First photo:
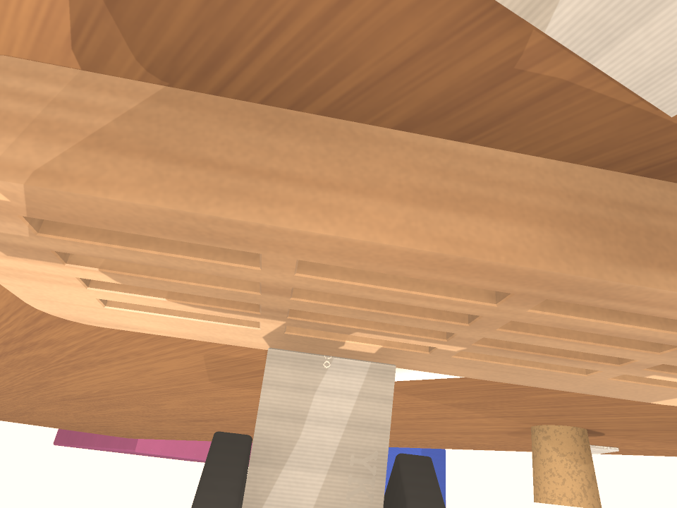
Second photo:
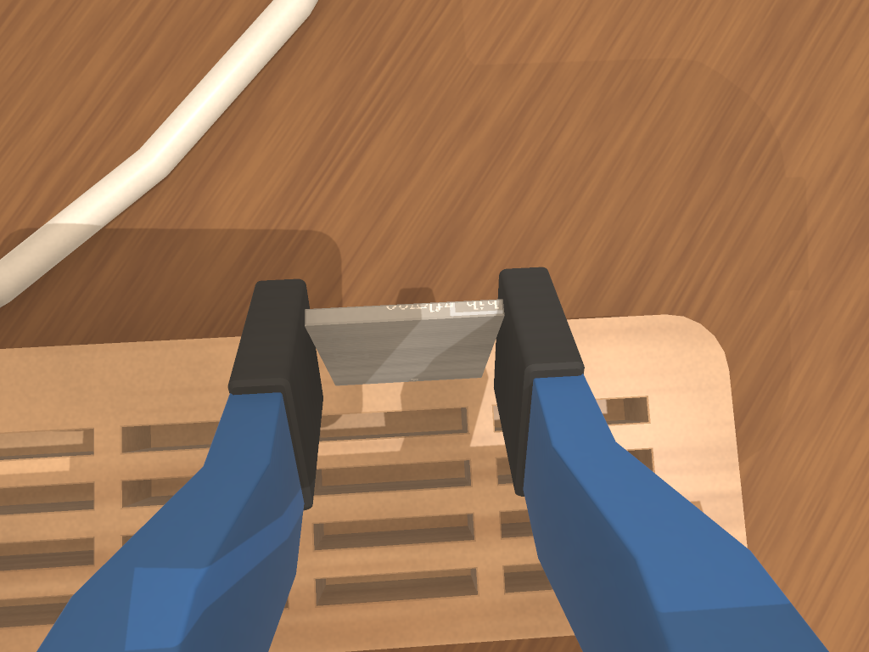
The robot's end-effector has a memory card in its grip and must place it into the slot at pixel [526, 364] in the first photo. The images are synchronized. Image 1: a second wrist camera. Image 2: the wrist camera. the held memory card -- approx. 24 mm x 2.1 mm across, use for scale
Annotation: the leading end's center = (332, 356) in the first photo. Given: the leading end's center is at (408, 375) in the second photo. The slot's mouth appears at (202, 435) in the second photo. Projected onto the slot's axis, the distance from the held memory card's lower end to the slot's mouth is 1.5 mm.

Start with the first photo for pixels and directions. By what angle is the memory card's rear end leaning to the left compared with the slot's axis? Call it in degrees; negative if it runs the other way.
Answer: 3.6

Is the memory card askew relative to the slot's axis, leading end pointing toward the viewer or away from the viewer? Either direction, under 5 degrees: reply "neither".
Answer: toward
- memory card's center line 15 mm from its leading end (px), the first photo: (321, 441)
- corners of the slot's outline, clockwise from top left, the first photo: (452, 357), (461, 351), (601, 371), (586, 376)
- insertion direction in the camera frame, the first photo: [0.10, -0.89, 0.45]
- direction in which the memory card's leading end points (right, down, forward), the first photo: [0.13, -0.96, 0.26]
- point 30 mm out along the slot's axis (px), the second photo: (125, 448)
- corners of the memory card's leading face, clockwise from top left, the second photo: (335, 373), (480, 365), (481, 378), (335, 386)
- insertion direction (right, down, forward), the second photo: [-0.04, 0.11, 0.99]
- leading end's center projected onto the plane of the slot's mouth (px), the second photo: (408, 376)
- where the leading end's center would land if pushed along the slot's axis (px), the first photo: (333, 348)
